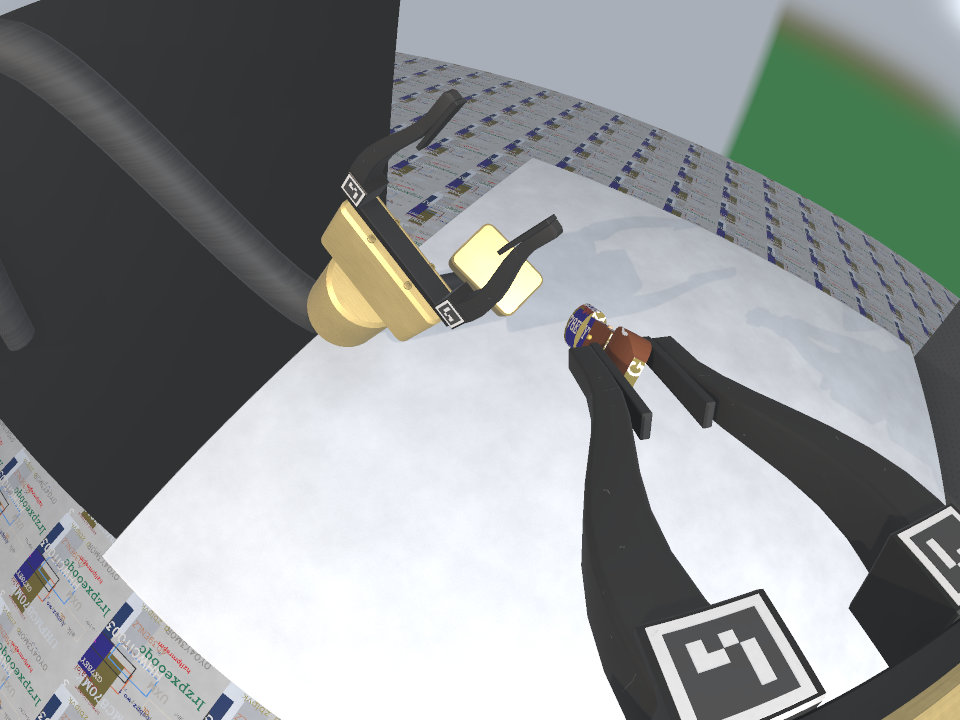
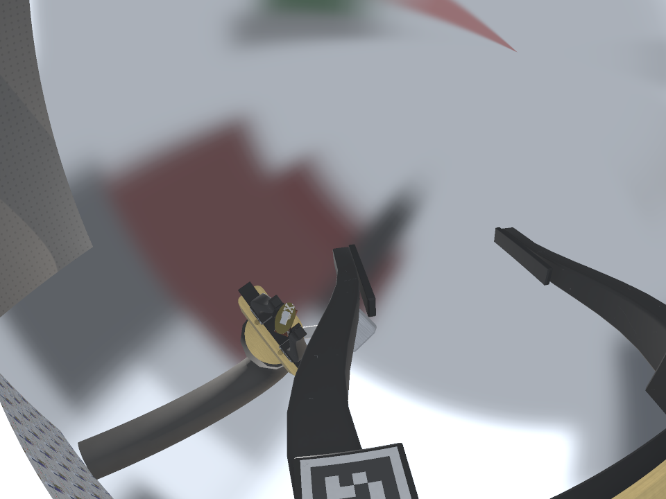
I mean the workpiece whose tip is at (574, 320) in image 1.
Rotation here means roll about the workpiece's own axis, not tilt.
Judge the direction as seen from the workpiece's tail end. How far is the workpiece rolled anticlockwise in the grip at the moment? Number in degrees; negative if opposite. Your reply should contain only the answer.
-31
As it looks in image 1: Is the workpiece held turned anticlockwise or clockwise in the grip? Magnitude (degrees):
31° clockwise
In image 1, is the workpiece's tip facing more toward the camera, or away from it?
Away
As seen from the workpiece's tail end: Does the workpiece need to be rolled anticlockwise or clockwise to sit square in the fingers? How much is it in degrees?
31° anticlockwise
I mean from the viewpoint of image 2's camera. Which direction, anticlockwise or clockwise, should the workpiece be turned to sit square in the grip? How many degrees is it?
31° clockwise
